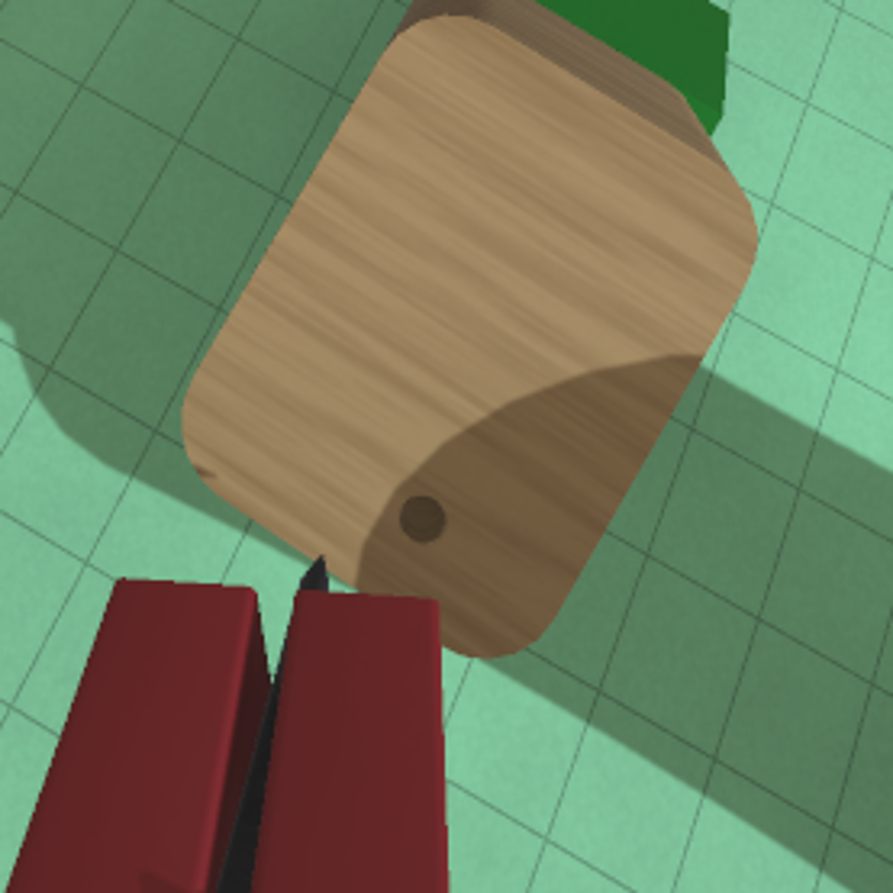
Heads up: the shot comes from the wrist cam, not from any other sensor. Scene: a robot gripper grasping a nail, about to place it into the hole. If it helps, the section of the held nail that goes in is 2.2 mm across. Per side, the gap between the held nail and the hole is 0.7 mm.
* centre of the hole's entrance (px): (422, 520)
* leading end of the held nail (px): (321, 556)
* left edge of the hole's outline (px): (400, 515)
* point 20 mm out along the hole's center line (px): (398, 700)
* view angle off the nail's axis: 34 degrees
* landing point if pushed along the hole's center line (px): (334, 508)
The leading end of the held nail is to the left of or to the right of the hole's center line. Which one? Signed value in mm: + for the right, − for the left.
-6.9
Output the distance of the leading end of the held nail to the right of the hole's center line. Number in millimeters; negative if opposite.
-6.9
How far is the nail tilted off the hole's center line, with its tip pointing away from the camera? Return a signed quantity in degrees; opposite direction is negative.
-4
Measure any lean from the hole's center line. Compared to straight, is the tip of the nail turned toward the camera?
Yes
